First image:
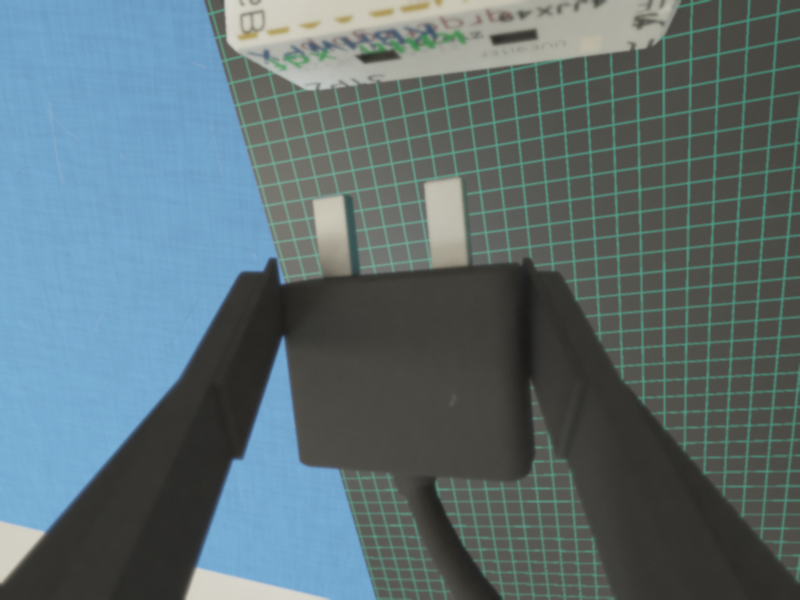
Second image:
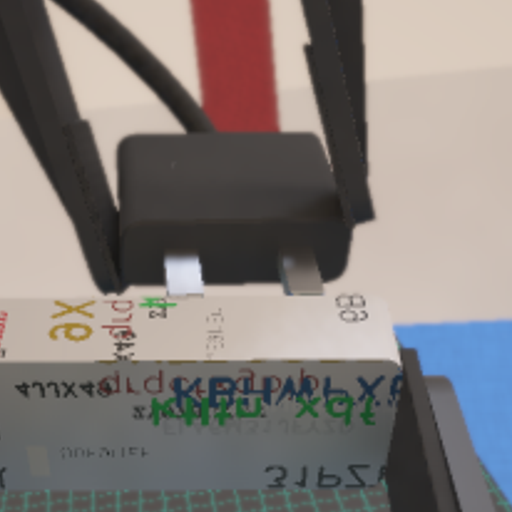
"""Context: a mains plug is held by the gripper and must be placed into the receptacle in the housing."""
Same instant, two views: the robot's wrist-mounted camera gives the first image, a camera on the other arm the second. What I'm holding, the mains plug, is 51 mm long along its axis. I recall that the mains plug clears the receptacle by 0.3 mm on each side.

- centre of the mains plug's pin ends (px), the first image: (386, 188)
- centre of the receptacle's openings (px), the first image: (443, 47)
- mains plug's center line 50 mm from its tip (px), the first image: (413, 454)
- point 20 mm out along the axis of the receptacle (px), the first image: (444, 176)
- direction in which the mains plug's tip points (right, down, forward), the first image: [-0.10, -0.99, -0.10]
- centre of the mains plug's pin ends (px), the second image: (246, 303)
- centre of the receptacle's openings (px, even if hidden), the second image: (179, 357)
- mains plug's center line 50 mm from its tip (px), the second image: (218, 164)
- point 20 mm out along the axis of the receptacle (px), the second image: (180, 284)
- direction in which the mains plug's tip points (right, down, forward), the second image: [0.07, 0.70, -0.71]
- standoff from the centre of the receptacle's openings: 20.8 mm
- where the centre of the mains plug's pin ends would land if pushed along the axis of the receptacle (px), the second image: (251, 378)
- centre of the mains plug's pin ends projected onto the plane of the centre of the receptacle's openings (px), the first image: (383, 66)
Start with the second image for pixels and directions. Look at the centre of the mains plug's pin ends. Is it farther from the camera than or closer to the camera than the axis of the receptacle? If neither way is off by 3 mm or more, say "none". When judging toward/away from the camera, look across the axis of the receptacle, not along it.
farther
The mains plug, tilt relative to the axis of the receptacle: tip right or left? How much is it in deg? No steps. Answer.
right, 5°
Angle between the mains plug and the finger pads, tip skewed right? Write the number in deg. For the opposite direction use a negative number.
6
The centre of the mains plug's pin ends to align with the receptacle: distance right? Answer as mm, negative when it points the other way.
-11.7
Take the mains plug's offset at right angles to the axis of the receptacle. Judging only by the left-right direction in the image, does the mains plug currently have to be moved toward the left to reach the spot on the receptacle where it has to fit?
Yes
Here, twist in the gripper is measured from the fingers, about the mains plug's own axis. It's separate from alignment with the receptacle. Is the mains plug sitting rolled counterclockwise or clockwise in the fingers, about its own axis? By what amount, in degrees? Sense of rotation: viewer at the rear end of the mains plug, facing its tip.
counterclockwise, 21°
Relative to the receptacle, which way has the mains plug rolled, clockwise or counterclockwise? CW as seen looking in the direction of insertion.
counterclockwise
